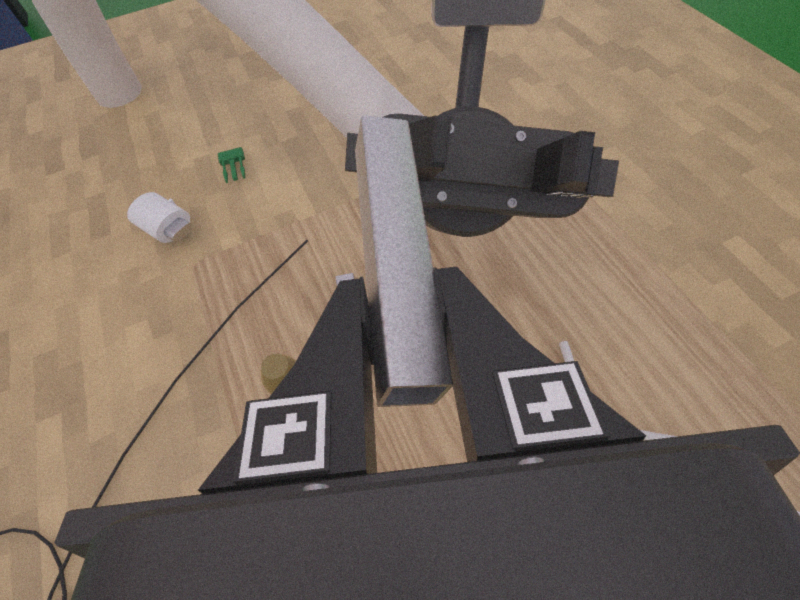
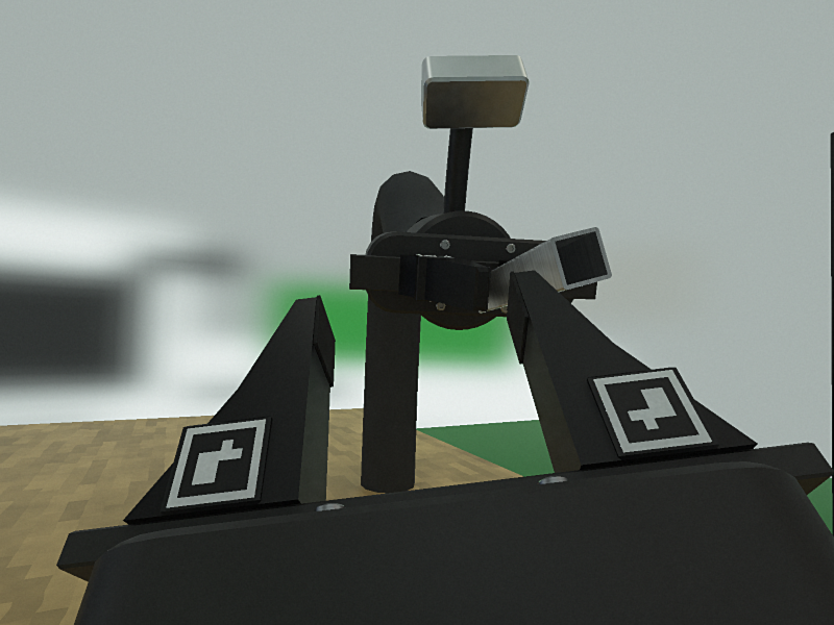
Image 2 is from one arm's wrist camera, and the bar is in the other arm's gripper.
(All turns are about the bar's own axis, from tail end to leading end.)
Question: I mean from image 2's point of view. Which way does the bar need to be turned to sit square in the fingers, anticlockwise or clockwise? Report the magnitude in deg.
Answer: clockwise, 16.6°
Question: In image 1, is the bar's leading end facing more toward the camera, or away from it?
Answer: away
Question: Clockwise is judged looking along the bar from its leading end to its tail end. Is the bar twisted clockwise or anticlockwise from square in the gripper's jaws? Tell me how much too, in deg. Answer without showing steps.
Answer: anticlockwise, 16.6°
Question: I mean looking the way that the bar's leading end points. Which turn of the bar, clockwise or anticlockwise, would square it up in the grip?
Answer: anticlockwise
